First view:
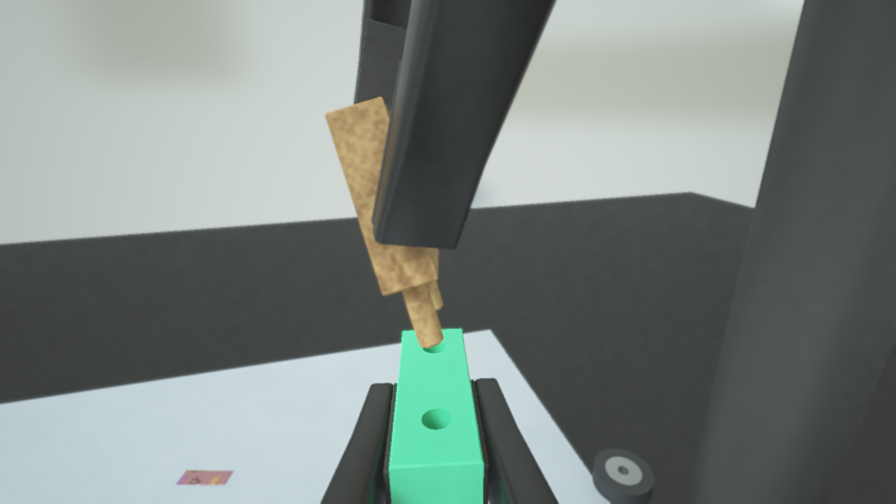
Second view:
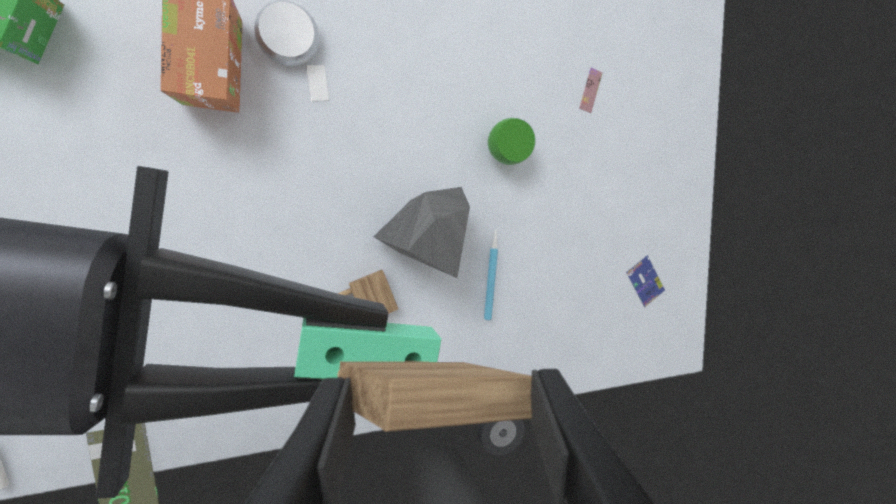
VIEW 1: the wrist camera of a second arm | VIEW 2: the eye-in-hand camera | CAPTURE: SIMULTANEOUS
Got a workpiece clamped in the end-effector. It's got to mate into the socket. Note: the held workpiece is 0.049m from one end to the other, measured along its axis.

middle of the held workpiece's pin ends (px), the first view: (433, 324)
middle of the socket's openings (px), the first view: (435, 378)
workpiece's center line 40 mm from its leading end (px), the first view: (383, 164)
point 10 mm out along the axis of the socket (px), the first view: (434, 343)
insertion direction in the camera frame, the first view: [0.01, 0.94, 0.33]
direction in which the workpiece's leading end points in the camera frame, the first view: [0.28, 0.95, 0.11]
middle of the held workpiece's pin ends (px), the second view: (386, 373)
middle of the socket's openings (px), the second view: (375, 358)
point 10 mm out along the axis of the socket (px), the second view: (378, 368)
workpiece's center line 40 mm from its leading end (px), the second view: (449, 394)
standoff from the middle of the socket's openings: 14.0 mm
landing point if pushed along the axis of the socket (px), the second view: (381, 358)
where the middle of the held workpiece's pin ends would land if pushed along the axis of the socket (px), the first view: (434, 372)

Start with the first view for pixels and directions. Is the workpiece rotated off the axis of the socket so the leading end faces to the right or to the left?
right

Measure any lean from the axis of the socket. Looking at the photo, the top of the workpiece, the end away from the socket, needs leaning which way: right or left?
right

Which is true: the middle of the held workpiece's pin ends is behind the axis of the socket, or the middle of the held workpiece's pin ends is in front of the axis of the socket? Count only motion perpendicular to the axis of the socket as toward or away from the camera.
behind

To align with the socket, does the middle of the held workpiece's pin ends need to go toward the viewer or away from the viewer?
toward

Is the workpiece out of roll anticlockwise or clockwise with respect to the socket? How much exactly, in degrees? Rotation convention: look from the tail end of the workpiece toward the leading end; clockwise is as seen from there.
0°

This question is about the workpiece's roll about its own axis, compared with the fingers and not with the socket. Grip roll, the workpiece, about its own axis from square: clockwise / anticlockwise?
clockwise

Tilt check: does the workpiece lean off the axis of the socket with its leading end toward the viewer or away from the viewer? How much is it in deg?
toward, 13°

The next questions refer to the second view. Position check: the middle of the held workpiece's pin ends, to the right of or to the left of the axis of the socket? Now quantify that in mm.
right, 1.9 mm
